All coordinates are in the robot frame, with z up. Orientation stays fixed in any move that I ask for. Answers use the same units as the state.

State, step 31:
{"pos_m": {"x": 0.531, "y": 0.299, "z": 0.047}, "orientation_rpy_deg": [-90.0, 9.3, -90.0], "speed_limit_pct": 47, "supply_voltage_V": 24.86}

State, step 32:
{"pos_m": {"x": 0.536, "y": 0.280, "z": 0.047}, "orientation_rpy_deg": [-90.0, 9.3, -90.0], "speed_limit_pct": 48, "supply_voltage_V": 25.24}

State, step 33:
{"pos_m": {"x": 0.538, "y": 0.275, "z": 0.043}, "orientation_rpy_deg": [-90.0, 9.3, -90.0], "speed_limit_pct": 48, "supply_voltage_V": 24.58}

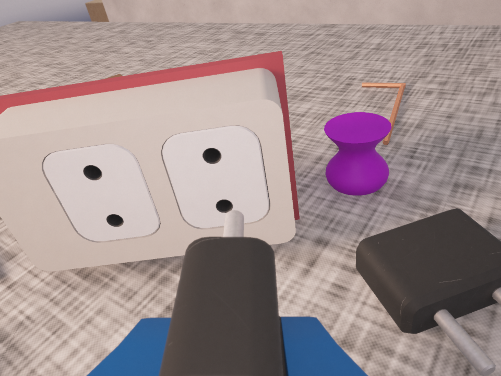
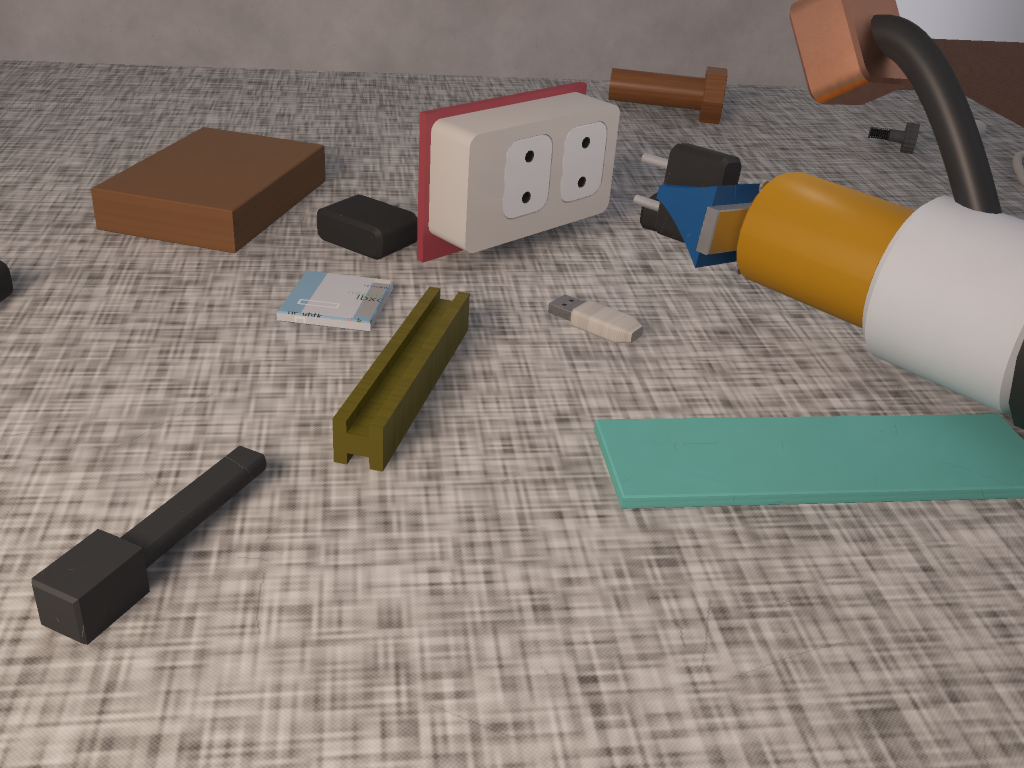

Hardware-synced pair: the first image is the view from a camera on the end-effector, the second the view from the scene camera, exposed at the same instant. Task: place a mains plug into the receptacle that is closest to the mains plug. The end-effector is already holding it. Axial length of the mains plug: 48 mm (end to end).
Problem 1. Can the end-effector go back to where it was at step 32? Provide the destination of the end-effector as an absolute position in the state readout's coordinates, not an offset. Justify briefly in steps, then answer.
Now at {"x": 0.538, "y": 0.275, "z": 0.043}
Move by {"x": -0.002, "y": 0.005, "z": 0.004}
x: 0.538 - 0.002 = 0.536
y: 0.275 + 0.005 = 0.280
z: 0.043 + 0.004 = 0.047
Answer: {"x": 0.536, "y": 0.280, "z": 0.047}
